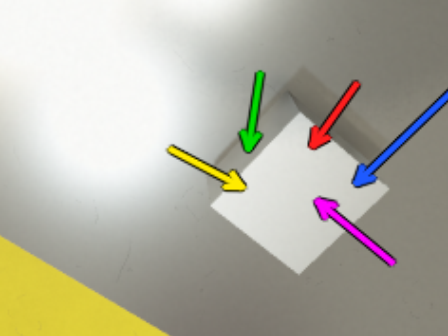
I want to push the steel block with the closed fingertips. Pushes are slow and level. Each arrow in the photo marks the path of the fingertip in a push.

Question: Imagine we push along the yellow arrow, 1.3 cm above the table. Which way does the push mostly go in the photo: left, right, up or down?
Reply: right

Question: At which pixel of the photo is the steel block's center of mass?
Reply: (293, 182)

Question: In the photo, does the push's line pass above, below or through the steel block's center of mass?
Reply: Below it

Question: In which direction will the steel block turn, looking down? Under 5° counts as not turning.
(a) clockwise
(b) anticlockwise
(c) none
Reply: b
